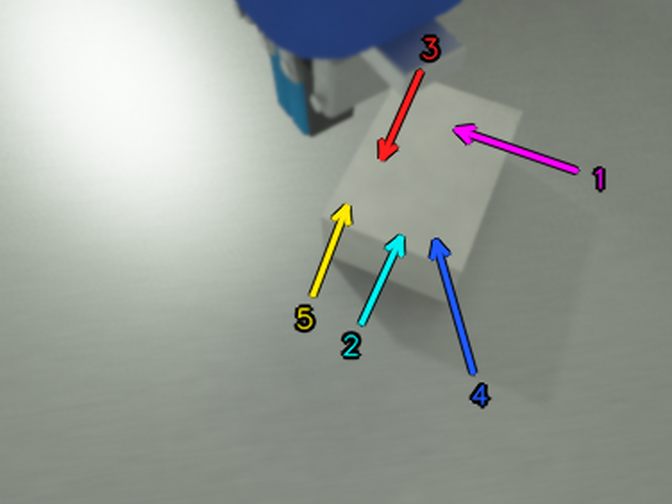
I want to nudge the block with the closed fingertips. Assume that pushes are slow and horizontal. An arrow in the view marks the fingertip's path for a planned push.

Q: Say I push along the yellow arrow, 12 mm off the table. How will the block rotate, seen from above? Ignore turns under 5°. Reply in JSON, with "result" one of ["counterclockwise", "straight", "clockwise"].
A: {"result": "clockwise"}
